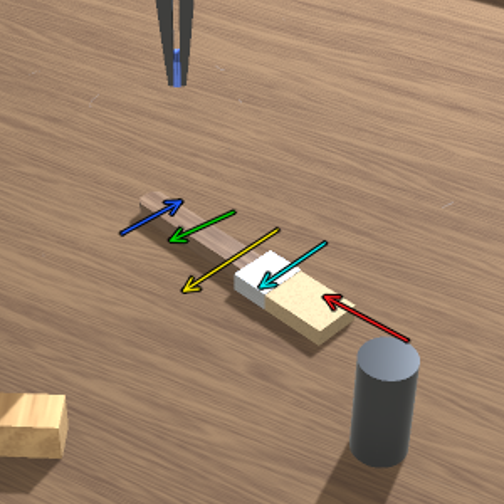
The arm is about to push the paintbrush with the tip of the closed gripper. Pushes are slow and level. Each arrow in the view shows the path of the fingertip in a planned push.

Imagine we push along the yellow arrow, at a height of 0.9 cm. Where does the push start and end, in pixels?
From (277, 229) to (184, 290)

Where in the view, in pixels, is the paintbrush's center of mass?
(248, 267)

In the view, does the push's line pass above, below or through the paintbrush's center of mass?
Above it

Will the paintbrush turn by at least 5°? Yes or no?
Yes
